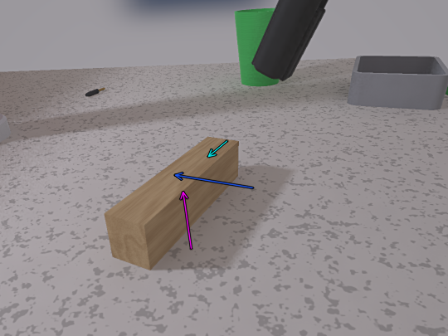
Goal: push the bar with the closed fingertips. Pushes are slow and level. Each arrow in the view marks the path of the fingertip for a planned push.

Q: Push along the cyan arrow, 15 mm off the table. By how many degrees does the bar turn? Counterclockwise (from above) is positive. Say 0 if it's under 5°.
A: 0
